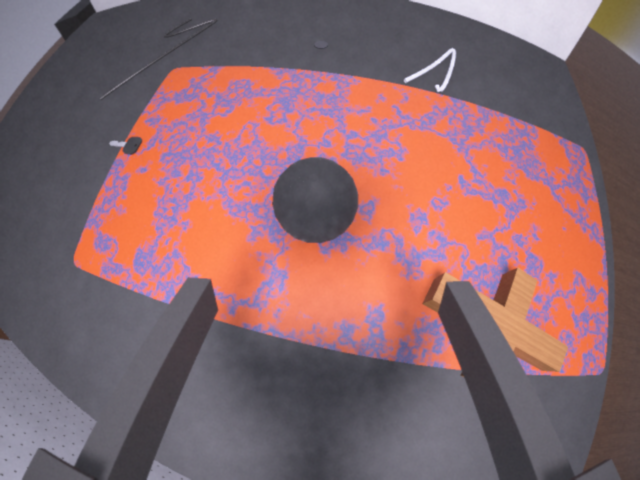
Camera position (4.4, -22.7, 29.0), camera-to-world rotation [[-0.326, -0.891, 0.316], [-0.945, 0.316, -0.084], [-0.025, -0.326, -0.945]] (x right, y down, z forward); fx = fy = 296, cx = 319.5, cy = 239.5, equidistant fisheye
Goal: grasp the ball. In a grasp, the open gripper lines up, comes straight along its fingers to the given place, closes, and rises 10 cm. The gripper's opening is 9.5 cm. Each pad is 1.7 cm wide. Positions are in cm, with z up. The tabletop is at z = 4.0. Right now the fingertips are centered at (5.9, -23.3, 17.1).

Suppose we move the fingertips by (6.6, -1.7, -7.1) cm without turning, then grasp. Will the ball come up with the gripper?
No.

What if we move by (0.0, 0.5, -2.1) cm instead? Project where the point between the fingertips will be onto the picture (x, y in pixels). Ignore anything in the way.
(318, 306)

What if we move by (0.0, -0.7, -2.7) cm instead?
(341, 300)

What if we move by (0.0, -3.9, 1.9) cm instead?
(428, 252)

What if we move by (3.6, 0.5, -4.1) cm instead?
(299, 249)

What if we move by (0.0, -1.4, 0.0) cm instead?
(360, 285)

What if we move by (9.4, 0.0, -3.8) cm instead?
(278, 163)

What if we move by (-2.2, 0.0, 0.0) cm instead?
(347, 348)

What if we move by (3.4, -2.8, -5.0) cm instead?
(353, 239)
